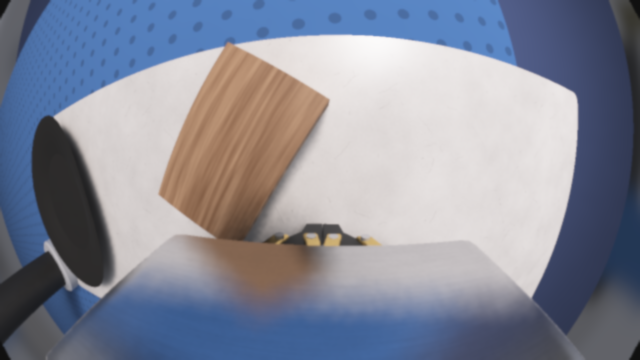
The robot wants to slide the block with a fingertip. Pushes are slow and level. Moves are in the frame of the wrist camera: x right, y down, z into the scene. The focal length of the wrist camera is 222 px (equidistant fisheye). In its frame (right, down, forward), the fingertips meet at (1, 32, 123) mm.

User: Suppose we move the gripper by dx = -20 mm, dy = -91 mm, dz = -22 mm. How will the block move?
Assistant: It slides, and turns counterclockwise by about 35° (seen from above).
